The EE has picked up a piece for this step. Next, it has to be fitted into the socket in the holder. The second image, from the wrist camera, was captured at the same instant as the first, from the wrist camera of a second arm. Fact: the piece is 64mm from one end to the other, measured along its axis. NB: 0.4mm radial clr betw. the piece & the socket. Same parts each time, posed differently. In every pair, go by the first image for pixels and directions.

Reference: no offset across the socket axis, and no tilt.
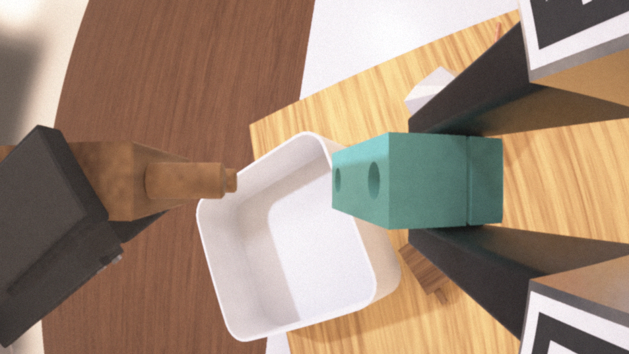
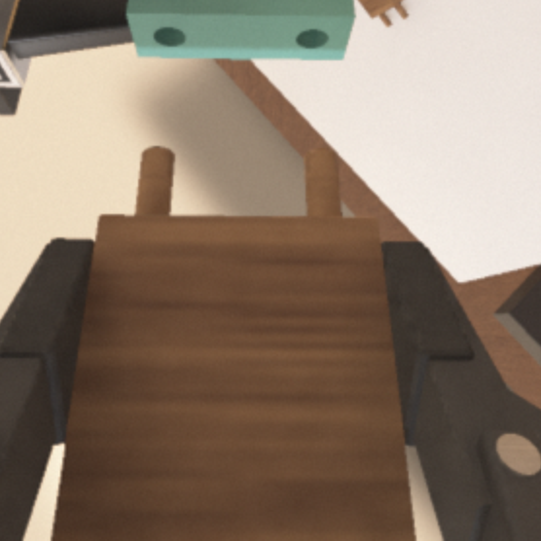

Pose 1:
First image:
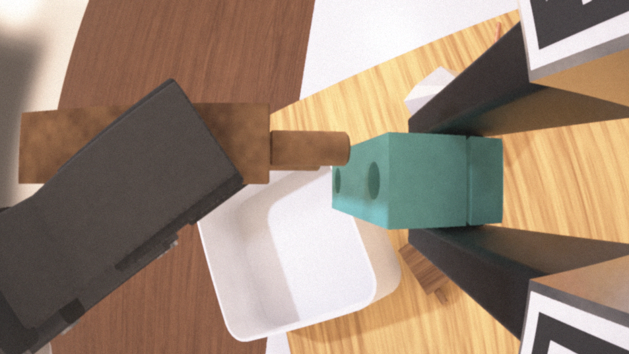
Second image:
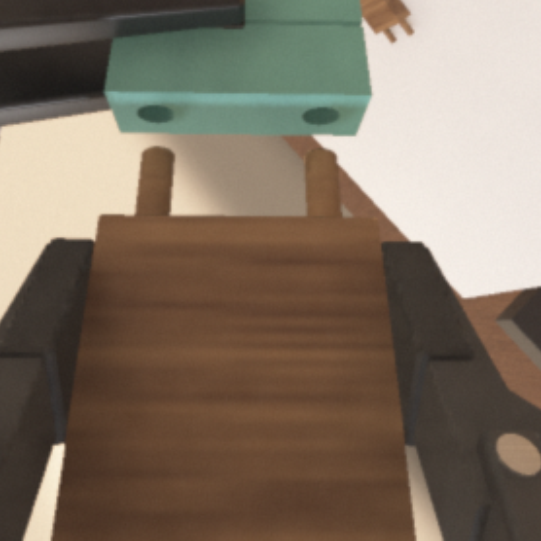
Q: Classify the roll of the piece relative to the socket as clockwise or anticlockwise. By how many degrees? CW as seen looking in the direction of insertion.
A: 0.0°
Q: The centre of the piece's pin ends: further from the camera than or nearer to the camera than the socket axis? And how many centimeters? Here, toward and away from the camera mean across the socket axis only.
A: Further, 0.1 cm
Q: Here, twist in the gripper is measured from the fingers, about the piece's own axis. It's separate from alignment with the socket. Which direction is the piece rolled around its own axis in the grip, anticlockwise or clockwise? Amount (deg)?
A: 0.0°
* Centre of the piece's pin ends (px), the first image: [330, 154]
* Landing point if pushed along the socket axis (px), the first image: [352, 155]

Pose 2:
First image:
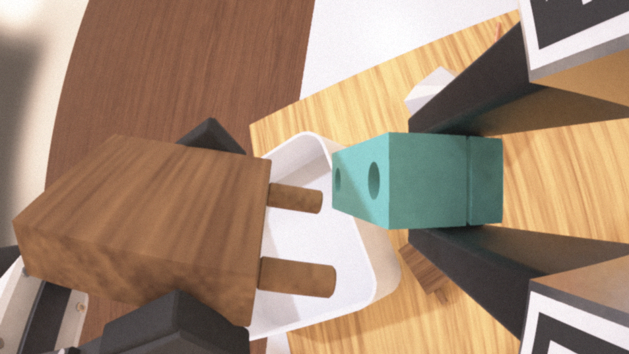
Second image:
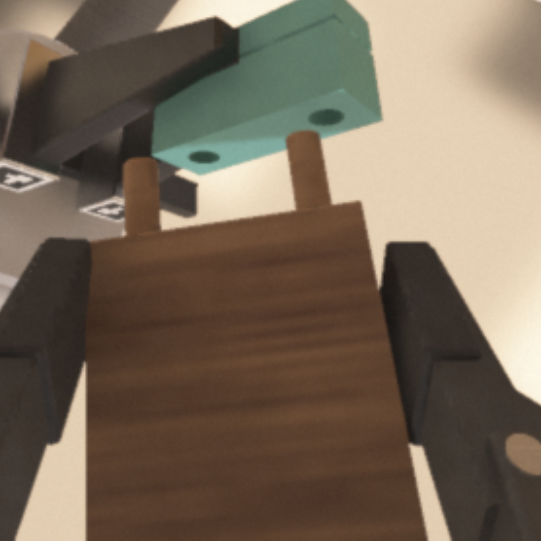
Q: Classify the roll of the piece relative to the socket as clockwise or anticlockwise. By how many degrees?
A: Clockwise, 26.1°
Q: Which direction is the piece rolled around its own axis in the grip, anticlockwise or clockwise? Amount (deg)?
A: Anticlockwise, 11.4°
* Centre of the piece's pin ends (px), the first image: [326, 236]
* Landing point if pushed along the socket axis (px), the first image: [352, 235]

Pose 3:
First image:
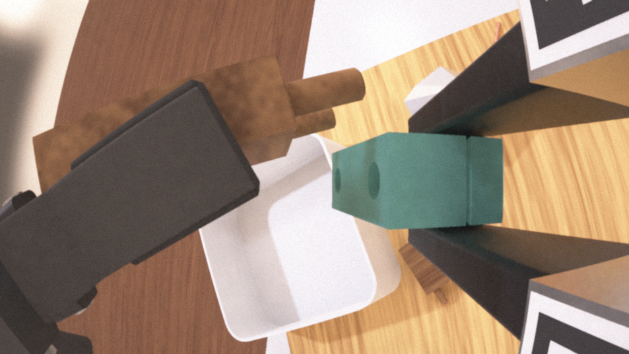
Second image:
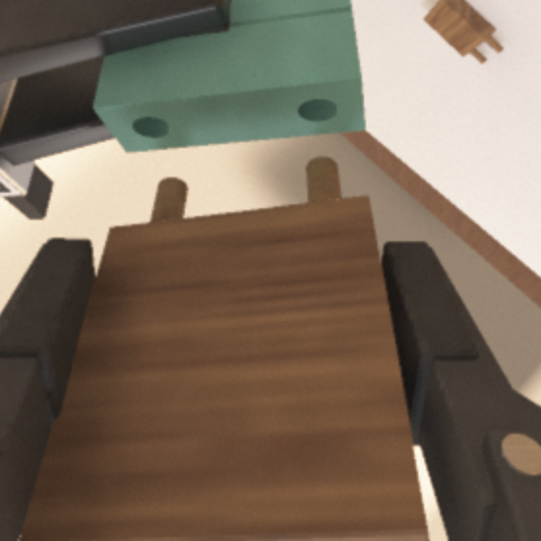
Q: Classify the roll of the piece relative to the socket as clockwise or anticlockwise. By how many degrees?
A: Anticlockwise, 1.6°
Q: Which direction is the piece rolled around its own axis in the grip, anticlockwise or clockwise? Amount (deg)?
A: Anticlockwise, 13.8°
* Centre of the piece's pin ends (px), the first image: [344, 102]
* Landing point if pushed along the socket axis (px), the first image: [353, 103]
